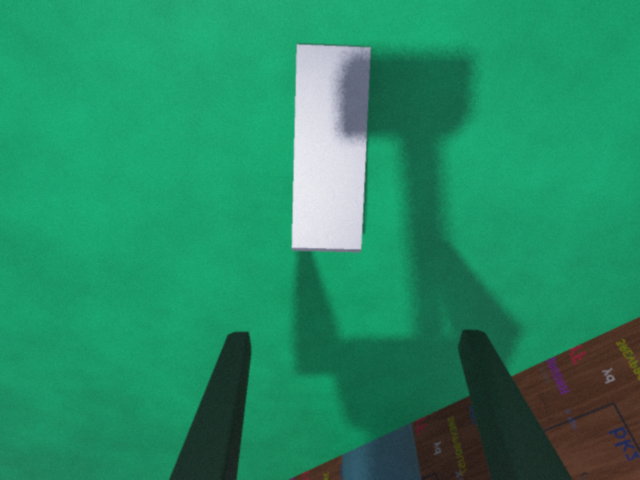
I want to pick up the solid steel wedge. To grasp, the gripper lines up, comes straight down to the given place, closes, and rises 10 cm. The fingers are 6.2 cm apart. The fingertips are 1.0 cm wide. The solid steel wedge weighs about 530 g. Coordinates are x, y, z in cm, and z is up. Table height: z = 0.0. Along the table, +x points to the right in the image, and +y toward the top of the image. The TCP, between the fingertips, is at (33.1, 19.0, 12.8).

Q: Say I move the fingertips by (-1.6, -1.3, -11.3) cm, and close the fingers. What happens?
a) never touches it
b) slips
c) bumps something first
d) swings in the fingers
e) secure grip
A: e

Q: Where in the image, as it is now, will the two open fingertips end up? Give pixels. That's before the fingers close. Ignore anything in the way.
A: (245, 178) and (369, 177)

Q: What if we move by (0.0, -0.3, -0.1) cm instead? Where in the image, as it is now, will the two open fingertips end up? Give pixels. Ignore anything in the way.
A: (251, 343) and (457, 341)

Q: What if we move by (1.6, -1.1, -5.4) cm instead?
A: (308, 250) and (463, 249)
